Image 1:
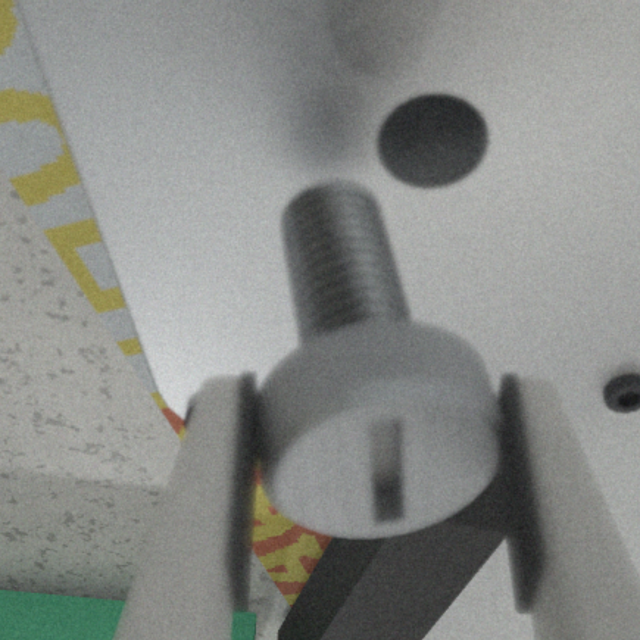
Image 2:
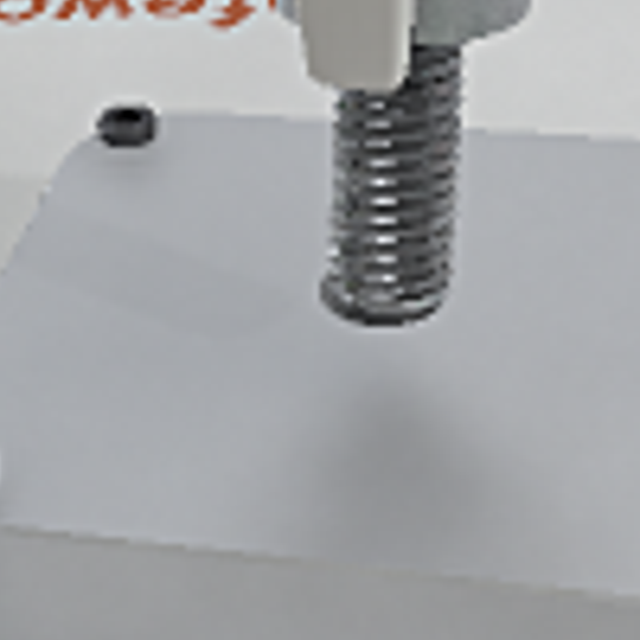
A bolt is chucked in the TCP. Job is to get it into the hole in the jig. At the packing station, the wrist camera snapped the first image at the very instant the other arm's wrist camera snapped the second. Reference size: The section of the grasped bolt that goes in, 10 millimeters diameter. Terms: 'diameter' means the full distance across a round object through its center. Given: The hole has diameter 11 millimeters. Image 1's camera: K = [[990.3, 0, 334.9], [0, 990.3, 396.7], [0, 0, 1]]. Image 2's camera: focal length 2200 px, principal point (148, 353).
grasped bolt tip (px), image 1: (330, 219)
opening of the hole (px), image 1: (432, 143)
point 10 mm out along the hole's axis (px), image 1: (439, 206)
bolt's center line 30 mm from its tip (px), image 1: (385, 468)
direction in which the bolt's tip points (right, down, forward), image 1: [-0.14, -0.74, 0.65]
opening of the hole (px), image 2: (383, 289)
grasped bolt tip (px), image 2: (391, 286)
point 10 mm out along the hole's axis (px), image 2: (382, 190)
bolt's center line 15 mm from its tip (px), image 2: (397, 111)
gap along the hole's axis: 8 mm
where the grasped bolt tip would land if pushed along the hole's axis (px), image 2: (391, 362)
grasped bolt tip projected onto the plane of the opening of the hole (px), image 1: (330, 171)

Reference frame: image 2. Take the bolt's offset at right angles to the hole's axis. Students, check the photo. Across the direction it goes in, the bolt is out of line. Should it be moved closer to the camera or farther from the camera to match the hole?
Farther

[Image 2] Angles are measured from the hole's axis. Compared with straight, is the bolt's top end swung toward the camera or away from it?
The top end is swung away from the camera.

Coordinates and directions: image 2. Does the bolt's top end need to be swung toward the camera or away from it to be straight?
The top end needs to be swung toward the camera.

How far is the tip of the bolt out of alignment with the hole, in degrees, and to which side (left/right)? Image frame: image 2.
2 degrees, left

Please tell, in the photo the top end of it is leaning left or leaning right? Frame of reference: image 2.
right

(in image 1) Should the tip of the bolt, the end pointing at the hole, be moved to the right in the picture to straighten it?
Yes

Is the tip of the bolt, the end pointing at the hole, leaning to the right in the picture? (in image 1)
No
